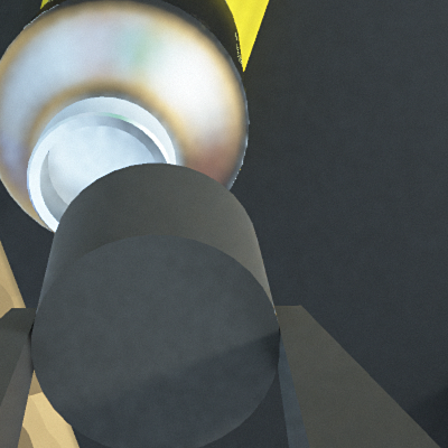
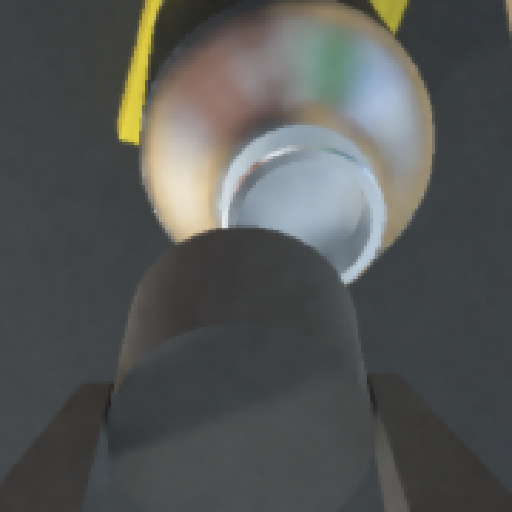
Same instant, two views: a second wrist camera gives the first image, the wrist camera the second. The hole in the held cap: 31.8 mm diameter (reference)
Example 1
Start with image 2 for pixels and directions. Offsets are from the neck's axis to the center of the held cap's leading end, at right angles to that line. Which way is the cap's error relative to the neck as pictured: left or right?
Left
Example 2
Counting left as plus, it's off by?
13.6 mm
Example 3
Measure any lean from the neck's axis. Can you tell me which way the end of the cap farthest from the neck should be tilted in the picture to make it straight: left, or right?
Right
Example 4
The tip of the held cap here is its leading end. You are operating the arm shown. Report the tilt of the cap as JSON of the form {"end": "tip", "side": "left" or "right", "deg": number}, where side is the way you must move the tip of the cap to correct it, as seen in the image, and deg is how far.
{"end": "tip", "side": "left", "deg": 3}
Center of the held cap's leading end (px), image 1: (155, 260)
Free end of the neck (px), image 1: (100, 183)
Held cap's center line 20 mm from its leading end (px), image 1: (156, 314)
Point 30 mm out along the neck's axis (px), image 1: (82, 241)
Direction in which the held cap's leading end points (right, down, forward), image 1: [-0.04, -0.34, 0.94]
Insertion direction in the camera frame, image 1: [0.01, -0.34, 0.94]
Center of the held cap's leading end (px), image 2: (242, 330)
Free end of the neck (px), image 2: (304, 226)
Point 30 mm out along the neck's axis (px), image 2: (322, 297)
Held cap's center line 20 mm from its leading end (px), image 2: (240, 398)
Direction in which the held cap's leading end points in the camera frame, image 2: [0.02, -0.56, 0.83]
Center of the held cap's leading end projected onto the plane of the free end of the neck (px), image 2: (232, 232)
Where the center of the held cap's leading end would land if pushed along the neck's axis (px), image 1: (165, 181)
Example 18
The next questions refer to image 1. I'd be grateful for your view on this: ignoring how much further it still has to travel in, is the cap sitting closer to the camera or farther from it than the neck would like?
closer
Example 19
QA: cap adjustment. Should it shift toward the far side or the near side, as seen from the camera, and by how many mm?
Far side, 3.5 mm
